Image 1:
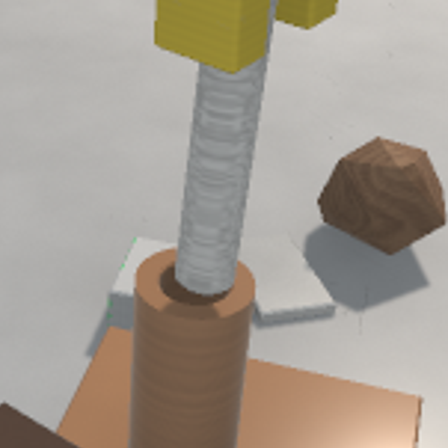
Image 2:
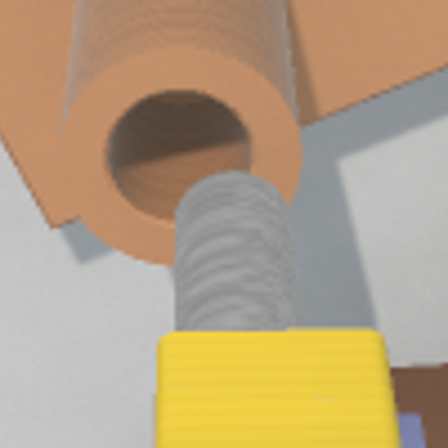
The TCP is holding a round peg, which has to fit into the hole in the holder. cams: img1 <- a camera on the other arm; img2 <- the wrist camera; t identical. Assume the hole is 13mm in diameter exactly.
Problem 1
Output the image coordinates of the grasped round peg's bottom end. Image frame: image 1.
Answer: (203, 281)
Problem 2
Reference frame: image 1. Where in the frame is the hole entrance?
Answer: (194, 281)
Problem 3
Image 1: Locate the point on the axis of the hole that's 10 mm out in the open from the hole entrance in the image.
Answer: (198, 235)
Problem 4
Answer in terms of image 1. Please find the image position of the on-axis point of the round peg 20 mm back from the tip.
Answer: (217, 180)
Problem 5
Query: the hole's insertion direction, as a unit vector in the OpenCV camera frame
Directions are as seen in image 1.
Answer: [0.01, 0.83, 0.56]
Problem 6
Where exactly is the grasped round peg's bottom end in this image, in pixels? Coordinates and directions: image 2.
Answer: (232, 220)
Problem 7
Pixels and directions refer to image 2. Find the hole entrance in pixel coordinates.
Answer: (180, 160)
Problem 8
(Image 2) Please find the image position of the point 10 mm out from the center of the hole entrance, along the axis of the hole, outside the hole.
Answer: (180, 213)
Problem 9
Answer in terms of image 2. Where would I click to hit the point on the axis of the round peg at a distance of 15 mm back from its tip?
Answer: (236, 295)
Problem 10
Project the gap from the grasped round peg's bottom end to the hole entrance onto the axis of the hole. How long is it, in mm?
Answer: 4.5 mm
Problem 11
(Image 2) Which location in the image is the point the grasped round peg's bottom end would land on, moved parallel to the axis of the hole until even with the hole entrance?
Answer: (230, 197)
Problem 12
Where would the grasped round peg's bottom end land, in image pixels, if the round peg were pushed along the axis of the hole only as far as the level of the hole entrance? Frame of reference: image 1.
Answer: (202, 301)
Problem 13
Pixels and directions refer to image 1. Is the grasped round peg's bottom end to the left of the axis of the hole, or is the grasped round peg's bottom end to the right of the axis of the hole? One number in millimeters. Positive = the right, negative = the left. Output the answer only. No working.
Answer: 1.6
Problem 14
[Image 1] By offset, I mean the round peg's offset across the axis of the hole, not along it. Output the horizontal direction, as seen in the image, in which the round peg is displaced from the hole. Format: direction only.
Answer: right
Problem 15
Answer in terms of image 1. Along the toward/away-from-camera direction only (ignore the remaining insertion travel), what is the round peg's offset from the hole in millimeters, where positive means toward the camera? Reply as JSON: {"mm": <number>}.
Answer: {"mm": 5.6}
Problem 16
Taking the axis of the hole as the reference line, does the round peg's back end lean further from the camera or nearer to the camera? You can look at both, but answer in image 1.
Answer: Further
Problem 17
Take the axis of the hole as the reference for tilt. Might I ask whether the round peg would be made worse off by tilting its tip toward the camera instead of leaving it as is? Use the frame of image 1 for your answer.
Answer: Yes
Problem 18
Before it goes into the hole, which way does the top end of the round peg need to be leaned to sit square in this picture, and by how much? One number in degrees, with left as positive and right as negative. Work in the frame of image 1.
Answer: 2°
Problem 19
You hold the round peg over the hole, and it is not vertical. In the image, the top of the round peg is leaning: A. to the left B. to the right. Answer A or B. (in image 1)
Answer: B
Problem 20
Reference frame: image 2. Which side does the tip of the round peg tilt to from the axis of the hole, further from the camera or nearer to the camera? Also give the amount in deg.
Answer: 4 degrees further
